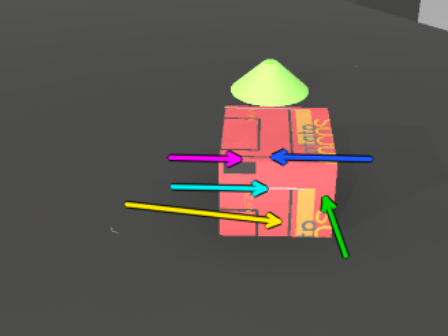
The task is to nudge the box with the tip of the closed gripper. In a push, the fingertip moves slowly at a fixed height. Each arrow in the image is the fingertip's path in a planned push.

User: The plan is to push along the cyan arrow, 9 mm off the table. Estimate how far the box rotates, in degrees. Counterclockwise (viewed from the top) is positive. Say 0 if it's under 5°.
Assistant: 0
